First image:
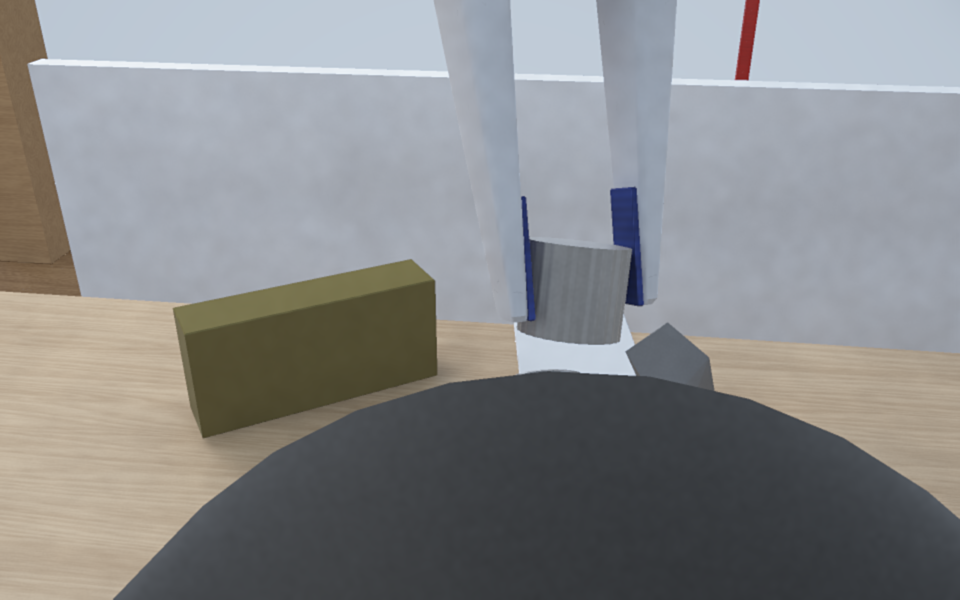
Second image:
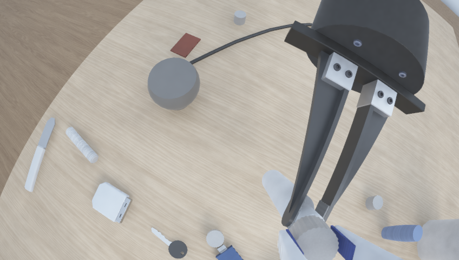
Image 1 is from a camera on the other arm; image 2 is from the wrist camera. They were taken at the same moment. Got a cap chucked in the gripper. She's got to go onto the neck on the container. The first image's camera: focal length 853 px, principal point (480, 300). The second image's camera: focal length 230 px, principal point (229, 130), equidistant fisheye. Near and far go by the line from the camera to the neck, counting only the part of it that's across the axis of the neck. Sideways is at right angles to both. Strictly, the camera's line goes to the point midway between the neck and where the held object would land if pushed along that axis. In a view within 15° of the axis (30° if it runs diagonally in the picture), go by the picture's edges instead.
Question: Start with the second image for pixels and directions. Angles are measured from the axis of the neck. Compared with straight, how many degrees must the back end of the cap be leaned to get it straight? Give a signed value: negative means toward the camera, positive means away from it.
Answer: +7.9°

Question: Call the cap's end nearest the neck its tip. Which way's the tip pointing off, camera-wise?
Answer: Away from the camera.

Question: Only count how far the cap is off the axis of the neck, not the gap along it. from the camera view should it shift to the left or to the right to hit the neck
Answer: to the right

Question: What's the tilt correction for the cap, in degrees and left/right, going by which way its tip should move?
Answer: 3.4° left

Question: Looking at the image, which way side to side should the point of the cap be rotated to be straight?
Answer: Left

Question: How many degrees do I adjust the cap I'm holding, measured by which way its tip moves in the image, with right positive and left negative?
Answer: -3.4°
